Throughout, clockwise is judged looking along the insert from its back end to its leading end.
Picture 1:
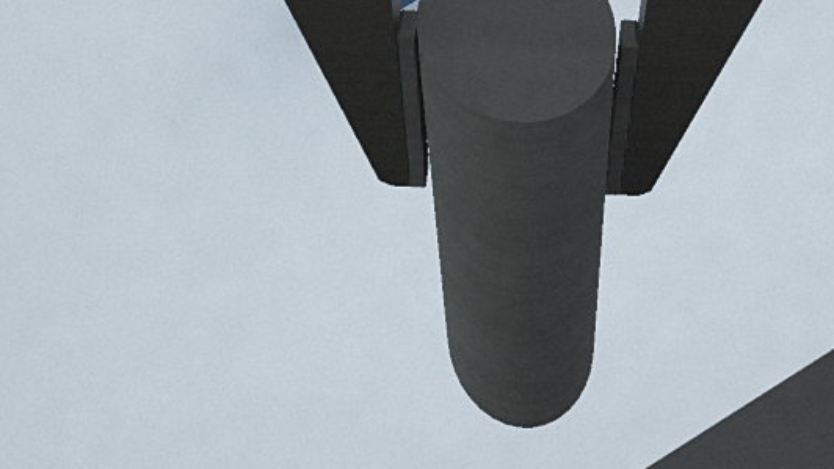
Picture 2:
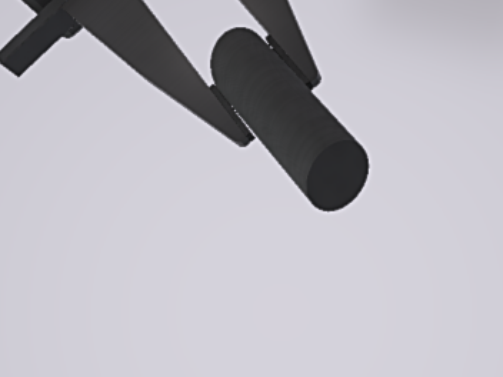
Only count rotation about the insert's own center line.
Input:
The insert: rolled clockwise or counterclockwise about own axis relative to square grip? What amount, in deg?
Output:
counterclockwise, 8°

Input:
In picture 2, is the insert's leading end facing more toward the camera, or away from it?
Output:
toward

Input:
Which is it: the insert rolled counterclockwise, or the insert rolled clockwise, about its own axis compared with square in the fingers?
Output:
counterclockwise
